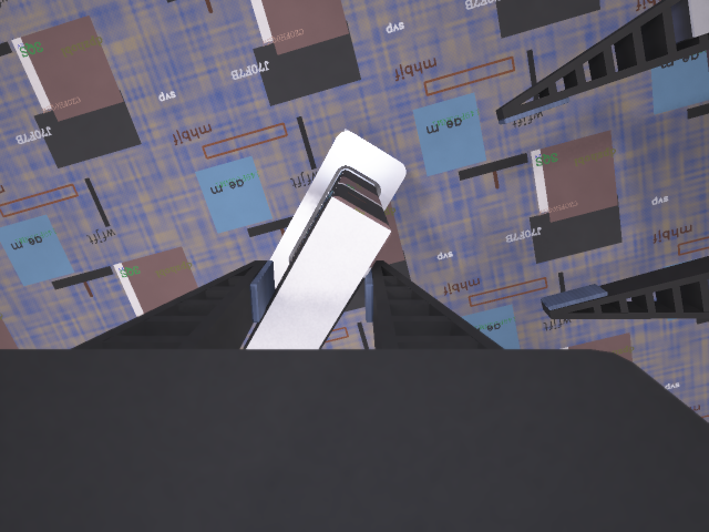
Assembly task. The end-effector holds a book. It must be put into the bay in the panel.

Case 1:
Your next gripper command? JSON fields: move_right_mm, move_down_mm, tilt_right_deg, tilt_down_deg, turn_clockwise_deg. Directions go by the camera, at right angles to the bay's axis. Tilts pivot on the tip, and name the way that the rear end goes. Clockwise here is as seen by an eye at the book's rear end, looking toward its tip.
{"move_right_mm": 0.2, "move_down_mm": 0.6, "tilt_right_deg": 0, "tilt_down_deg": 0, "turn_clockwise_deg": 0}
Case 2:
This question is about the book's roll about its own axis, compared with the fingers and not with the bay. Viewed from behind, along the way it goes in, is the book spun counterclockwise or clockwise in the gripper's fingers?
clockwise
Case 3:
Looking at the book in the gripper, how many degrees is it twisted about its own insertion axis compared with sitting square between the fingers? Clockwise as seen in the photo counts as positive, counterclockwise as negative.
30.3°
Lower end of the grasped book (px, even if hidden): [333, 225]
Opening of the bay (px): [333, 226]
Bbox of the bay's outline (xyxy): [289, 166, 380, 281]
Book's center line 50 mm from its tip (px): [327, 246]
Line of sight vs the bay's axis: 11.7°
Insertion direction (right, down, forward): [0.00, -0.29, 0.96]
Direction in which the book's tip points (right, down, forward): [0.00, -0.29, 0.96]
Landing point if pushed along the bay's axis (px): [333, 225]
